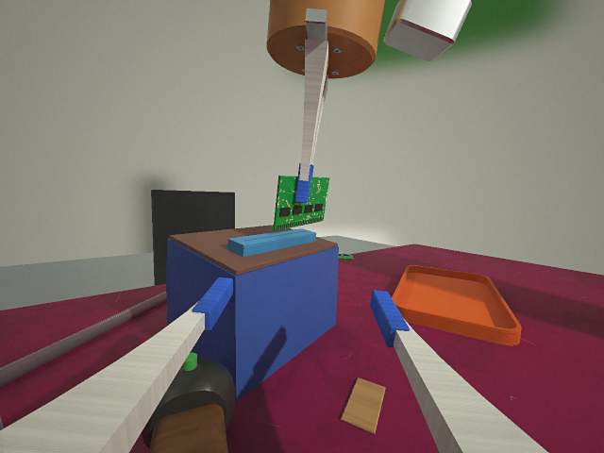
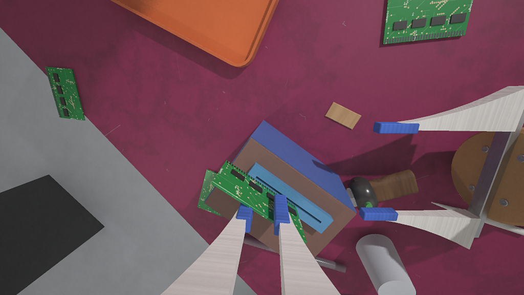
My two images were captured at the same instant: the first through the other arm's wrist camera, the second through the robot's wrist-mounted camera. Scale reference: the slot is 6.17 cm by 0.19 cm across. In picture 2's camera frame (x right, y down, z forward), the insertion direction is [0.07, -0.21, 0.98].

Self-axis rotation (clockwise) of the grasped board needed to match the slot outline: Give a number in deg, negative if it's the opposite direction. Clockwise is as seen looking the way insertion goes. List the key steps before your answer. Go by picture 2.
Across its leading end, its midline runs from [227, 161] to [294, 206]
Matched to the slot, that would run from [227, 161] to [293, 206]
So it's rolled about 0°
=> 0
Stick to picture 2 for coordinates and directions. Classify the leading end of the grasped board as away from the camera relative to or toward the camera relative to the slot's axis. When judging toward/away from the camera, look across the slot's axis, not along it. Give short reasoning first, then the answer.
Picture 2: leading end at [261, 184], slot at [288, 200]
Picture 1: leading end at [301, 225], slot at [278, 235]
Let g be the gap along the axis, d the offset away from picture 2's camera, and s the offset to the right in picture 2
s ≈ -20.2 mm
In picture 2 it looks -13.1 mm out along the axis: 0.47 g + 0.87 d + 0.13 s = -13.1
In picture 1 it looks 9.9 mm out along the axis: 0.97 g + 0.02 d - 0.25 s = 9.9
Solving: g = 5.3 mm, d = -14.9 mm
=> Toward
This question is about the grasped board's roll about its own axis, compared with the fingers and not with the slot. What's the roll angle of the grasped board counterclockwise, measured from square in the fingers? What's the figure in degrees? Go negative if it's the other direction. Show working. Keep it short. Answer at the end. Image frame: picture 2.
Across its leading end, its midline runs from [227, 161] to [294, 206]
Square in the fingers, that would run from [220, 181] to [302, 187]
So it's rolled about 32° clockwise
=> -32
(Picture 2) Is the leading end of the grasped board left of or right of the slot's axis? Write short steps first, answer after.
Leading end at [261, 184], slot at [288, 200]
Gap along the axis ≈ 5.3 mm
Pushed straight in, it lands at [262, 181]
Its miss has a component of 26.8 px left
Scale that way ≈ 1.33 px/mm
Offset = 26.8 / 1.33 = 20.2 mm
=> Left
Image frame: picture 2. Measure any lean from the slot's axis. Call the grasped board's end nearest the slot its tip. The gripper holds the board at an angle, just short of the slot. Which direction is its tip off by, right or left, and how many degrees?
Left, 3 degrees
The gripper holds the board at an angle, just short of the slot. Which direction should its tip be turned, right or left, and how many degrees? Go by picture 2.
Right, 3 degrees
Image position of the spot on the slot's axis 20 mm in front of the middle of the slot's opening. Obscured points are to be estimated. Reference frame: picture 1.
[282, 207]
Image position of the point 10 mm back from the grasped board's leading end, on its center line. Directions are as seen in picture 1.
[302, 212]
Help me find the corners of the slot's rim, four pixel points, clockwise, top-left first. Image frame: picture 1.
[244, 240], [303, 231], [305, 231], [246, 240]
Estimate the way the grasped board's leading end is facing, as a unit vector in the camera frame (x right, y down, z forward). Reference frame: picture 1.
[-0.12, 0.96, 0.24]
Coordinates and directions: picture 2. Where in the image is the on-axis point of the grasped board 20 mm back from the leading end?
[261, 197]
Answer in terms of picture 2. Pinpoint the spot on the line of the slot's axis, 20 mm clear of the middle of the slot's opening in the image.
[291, 214]
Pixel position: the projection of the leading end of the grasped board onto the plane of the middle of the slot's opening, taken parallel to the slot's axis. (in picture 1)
[300, 231]
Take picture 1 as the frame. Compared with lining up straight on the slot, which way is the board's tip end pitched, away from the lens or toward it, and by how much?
Away from the lens, 3°
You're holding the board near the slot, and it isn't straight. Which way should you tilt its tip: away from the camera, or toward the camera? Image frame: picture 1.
toward
